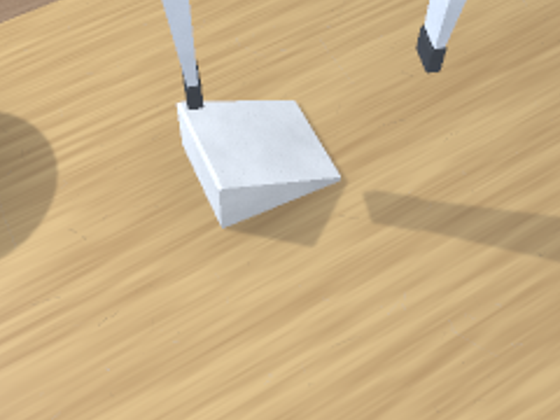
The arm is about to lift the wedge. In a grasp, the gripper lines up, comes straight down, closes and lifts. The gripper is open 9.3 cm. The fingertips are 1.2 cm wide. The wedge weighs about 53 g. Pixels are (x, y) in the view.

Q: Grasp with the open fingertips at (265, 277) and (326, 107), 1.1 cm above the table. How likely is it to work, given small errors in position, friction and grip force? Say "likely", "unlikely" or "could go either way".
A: unlikely
